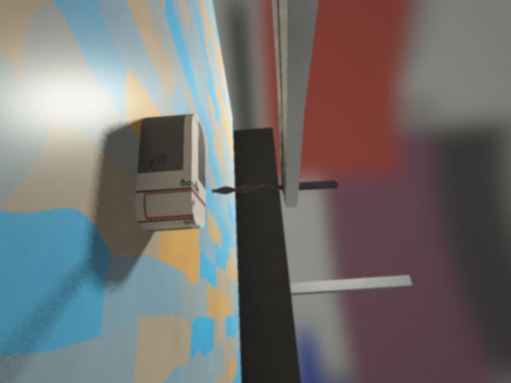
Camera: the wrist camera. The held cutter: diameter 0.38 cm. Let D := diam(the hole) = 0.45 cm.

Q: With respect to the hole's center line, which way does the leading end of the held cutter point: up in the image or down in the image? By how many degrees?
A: 1 degree up

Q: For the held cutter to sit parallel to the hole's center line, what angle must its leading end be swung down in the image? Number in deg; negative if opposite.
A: 1

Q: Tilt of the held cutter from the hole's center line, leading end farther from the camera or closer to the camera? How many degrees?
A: 2 degrees closer

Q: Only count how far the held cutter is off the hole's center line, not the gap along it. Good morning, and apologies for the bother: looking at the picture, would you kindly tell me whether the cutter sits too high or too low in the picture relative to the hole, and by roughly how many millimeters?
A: Too low, by 3 mm

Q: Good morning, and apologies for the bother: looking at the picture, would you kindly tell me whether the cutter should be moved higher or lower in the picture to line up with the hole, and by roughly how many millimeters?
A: Higher, by 3 mm

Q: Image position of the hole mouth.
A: x=196, y=185

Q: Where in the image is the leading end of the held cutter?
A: x=212, y=191

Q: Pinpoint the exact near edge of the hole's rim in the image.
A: x=195, y=186

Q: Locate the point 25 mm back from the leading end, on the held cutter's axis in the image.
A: x=267, y=188

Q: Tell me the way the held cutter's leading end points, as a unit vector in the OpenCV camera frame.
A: [-1.00, 0.05, -0.01]

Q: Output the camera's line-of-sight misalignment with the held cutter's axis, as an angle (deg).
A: 82

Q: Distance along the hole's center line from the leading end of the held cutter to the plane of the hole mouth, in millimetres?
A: 7 mm

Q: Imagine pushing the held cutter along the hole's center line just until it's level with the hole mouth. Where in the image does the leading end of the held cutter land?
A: x=197, y=192

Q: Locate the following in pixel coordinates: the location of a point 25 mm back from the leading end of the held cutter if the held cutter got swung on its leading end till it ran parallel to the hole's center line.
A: x=267, y=187

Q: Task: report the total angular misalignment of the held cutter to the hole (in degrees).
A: 2
